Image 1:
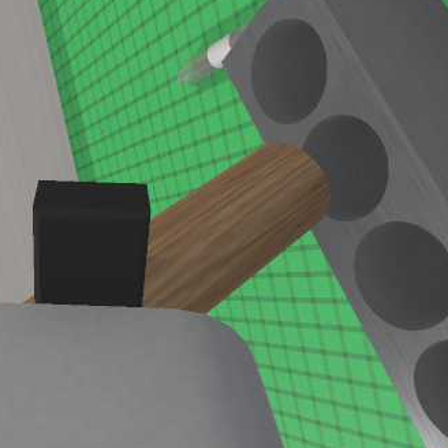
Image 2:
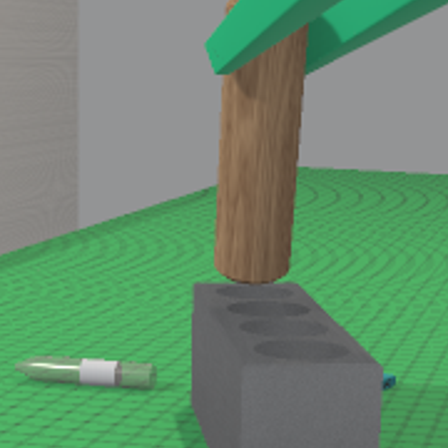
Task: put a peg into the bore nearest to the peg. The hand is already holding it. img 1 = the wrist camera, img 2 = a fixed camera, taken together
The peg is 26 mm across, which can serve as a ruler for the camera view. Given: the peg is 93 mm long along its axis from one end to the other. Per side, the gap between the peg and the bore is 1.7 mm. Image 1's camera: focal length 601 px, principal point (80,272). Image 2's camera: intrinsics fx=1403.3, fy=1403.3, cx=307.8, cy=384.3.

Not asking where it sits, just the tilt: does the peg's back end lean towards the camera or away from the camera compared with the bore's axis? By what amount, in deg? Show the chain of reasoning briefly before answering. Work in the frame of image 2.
If it were straight, the peg would be seen about 81° from end-on
It's seen about 64° from end-on
Its back end leans 81 - 64 = 17° towards the camera, so its tip points away from the camera
Answer: towards, 17°
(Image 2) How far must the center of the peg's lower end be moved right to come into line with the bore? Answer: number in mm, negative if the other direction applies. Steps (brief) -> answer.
Tip at (251,270), bore at (268,308)
Gap along the axis ≈ 13.2 mm
Pushed straight in, it lands at (250,308)
Its miss has a component of 18.0 px left
Scale that way ≈ 2.9 px/mm
Offset = 18.0 / 2.9 = 6.2 mm
Answer: 6.2
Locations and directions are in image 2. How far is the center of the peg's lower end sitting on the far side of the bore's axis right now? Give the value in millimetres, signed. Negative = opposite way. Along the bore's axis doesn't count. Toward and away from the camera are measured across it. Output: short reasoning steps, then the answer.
Image 2: tip at (251,270), bore at (268,308)
Image 1: tip at (289,184), bore at (341,169)
Let g be the gap along the axis, d the offset away from image 2's camera, and s the offset to the right in image 2
s ≈ -6.2 mm
In image 2 it looks 13.0 mm out along the axis: 0.98 g + 0.18 d = 13.0
In image 1 it looks 0.9 mm across the axis (down is positive): -0.97 d - 0.22 s = 0.9
Solving: g = 13.2 mm, d = 0.5 mm
Answer: 0.5
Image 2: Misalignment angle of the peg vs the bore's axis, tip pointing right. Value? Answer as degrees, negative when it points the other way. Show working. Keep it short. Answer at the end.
Tip at (251,270)
50 mm back along its center line: (260,131)
If it were straight, that would be at (255,122)
The difference has a component of 5.3 px right
At about 3.03 px/mm, that's 5.3 / 3.03 = 1.7 mm
Its back end leans asin(1.7 / 50) = 2° that way, so its tip points left
Answer: -2
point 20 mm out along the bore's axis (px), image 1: (287,181)
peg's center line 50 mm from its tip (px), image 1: (167,273)
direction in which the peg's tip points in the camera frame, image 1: [0.74, -0.49, 0.46]
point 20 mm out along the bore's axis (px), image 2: (270,251)
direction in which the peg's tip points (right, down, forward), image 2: [-0.08, 0.86, 0.51]
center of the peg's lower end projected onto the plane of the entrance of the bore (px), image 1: (324,176)
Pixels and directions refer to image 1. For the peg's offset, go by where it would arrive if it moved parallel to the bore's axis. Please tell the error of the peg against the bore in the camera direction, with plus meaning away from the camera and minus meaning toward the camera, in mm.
+6.2 mm
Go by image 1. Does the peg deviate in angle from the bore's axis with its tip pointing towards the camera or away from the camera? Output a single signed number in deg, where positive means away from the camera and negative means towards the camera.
6
